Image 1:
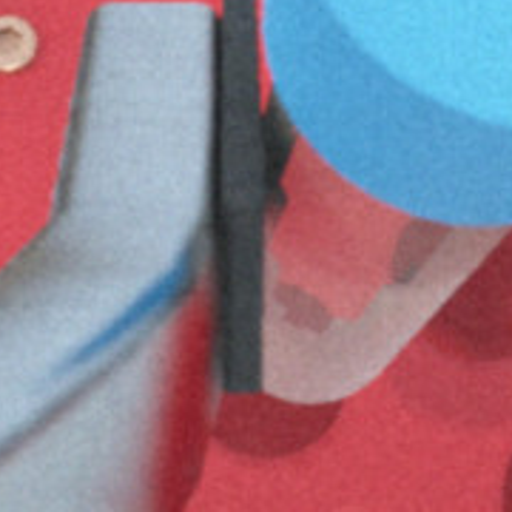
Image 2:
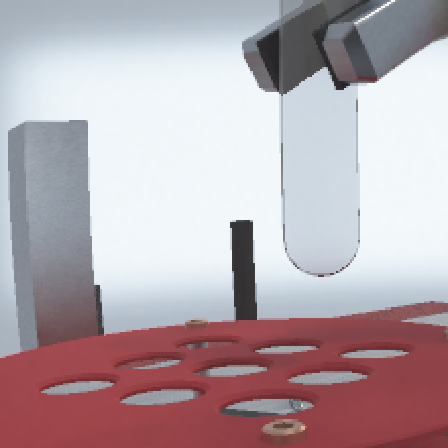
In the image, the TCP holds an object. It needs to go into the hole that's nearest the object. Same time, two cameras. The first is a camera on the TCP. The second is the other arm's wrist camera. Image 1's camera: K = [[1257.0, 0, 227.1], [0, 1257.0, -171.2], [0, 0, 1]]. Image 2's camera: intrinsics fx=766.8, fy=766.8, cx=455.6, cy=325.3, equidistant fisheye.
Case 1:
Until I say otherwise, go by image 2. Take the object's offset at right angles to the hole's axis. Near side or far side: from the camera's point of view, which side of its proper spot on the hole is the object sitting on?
Far side
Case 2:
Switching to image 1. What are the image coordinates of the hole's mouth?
x=266, y=362
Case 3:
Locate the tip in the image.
x=296, y=321
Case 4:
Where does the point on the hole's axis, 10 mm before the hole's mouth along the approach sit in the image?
x=279, y=337
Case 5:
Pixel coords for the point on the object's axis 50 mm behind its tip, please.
x=438, y=61
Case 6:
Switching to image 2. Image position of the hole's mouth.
x=327, y=372
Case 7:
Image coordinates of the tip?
x=323, y=275
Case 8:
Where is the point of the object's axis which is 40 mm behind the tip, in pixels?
x=318, y=53
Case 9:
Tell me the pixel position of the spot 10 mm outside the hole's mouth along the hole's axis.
x=324, y=318
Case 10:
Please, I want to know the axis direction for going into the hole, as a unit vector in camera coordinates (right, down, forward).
[0.02, 0.99, 0.16]
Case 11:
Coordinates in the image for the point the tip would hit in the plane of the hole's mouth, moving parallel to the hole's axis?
x=327, y=371
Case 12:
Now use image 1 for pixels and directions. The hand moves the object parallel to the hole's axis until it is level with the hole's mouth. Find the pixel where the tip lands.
x=271, y=368
